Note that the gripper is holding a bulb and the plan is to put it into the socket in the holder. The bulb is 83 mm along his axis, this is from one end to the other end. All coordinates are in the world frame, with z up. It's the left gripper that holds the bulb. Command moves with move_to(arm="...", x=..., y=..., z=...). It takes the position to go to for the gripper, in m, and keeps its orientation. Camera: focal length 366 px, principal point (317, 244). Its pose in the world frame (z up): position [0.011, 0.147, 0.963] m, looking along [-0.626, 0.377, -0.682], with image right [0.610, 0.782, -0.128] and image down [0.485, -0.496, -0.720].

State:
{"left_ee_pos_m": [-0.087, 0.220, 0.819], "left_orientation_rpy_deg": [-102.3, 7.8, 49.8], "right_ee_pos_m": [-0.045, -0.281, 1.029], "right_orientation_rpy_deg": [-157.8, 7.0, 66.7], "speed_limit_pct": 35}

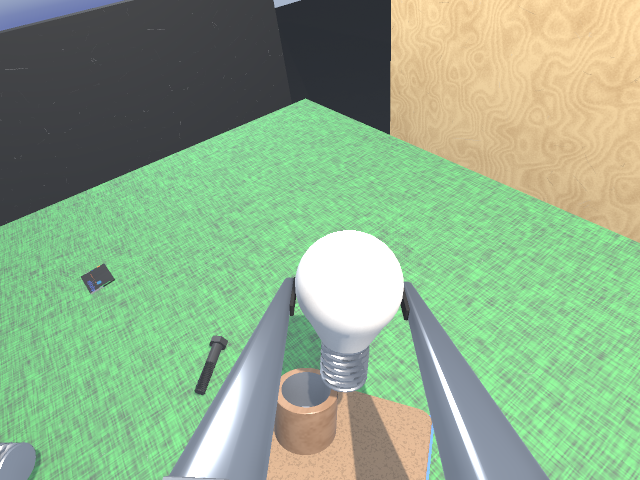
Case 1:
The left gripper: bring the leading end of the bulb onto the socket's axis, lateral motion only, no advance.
move_to(arm="left", x=-0.100, y=0.205, z=0.822)
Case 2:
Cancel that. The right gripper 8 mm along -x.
move_to(arm="right", x=-0.053, y=-0.281, z=1.029)
